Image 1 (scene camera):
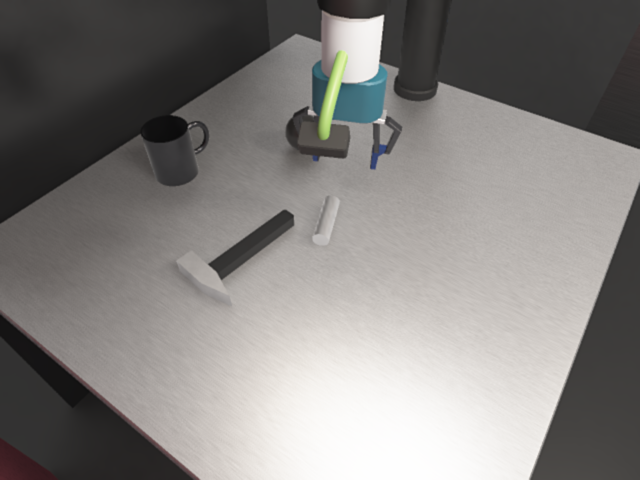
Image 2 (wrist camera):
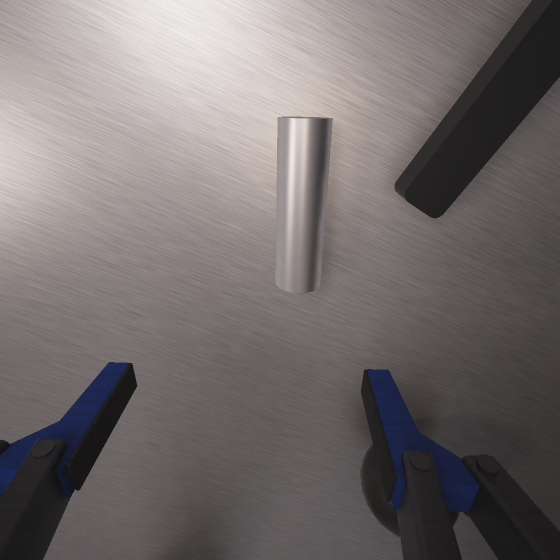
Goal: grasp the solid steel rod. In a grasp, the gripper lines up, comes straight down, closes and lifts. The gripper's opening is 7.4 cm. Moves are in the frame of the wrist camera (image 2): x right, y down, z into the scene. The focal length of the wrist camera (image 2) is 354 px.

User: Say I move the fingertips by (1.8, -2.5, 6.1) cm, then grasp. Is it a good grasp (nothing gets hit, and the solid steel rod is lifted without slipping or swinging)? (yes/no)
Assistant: no
